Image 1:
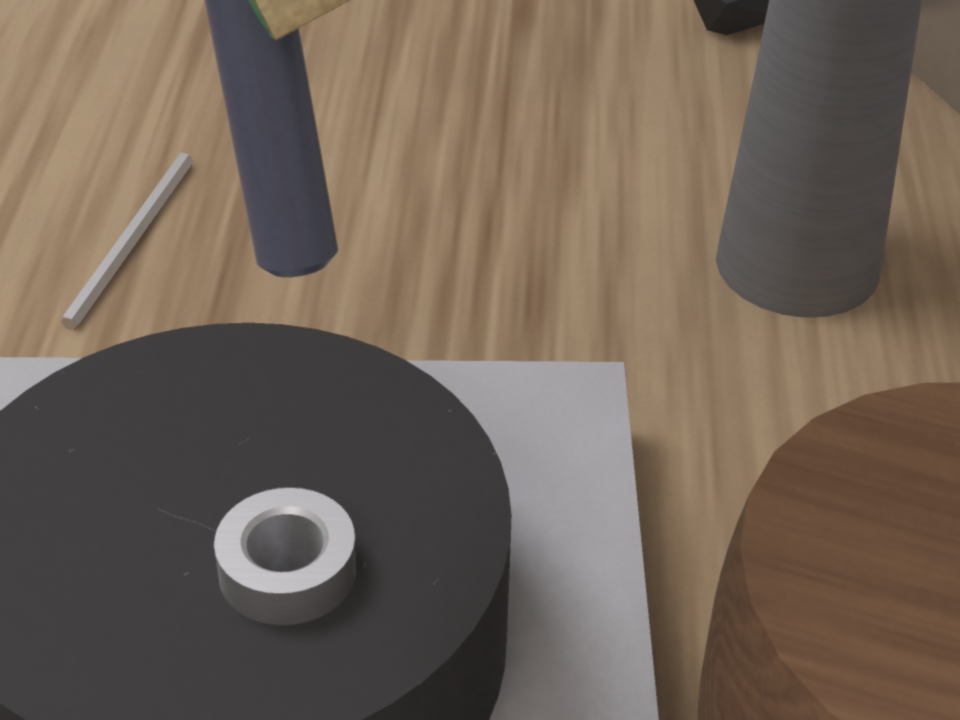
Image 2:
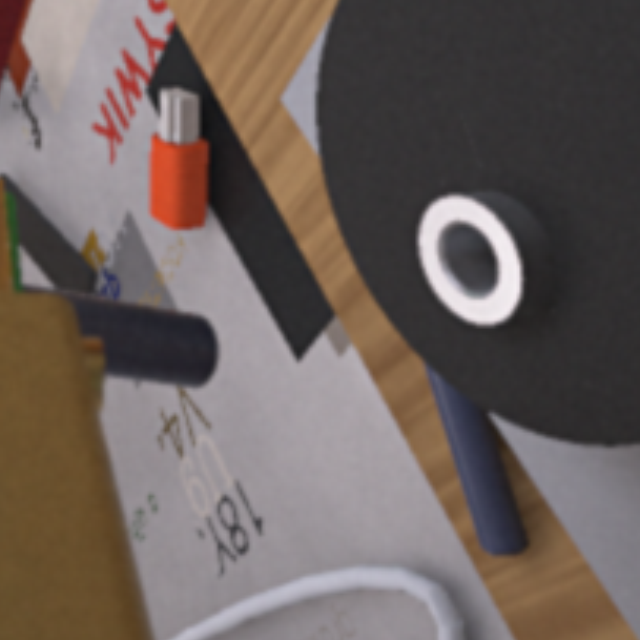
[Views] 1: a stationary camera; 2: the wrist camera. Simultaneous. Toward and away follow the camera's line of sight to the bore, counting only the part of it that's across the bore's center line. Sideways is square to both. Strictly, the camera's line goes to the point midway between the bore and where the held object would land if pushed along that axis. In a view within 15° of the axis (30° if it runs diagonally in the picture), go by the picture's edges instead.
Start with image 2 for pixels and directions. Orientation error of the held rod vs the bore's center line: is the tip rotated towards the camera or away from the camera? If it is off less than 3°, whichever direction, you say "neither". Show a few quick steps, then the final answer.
If it were straight, the held rod would be seen about 61° from end-on
It's seen about 48° from end-on
Its tail end leans 61 - 48 = 13° towards the camera, so its tip points away from the camera
So: Away

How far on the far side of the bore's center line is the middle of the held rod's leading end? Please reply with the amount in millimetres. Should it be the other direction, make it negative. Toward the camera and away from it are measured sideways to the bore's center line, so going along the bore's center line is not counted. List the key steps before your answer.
Image 2: tip at [201, 351], bore at [467, 259]
Image 1: tip at [299, 266], bore at [284, 538]
Let g be the gap along the axis, d the offset away from image 2's camera, and s the offset downward in image 2
s ≈ 5.2 mm
In image 2 it looks 35.8 mm out along the axis: 0.73 g + 0.69 d - 0.01 s = 35.8
In image 1 it looks 31.5 mm out along the axis: 0.67 g - 0.63 d - 0.39 s = 31.5
Solving: g = 49.6 mm, d = -0.5 mm
So: -0.5

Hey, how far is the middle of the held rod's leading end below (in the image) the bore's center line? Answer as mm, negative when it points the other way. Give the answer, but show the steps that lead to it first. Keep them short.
Tip at [201, 351], bore at [467, 259]
Gap along the axis ≈ 49.8 mm
Pushed straight in, it lands at [482, 293]
Its miss has a component of 36.7 px down in the image
Scale that way ≈ 7.05 px/mm
Offset = 36.7 / 7.05 = 5.2 mm
So: 5.2

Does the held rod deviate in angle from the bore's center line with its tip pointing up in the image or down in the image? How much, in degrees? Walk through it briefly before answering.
Tip at [201, 351]
10 mm back along its center line: [144, 342]
If it were straight, that would be at [137, 365]
The difference has a component of 20.8 px up in the image
At about 8.09 px/mm, that's 20.8 / 8.09 = 2.6 mm
Its tail end leans asin(2.6 / 10) = 15° that way, so its tip points down in the image
So: Down, 15°
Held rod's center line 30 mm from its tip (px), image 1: [251, 13]
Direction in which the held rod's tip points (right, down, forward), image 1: [0.13, 0.91, 0.40]
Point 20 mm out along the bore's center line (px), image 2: [362, 279]
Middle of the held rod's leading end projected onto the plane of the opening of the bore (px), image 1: [320, 547]
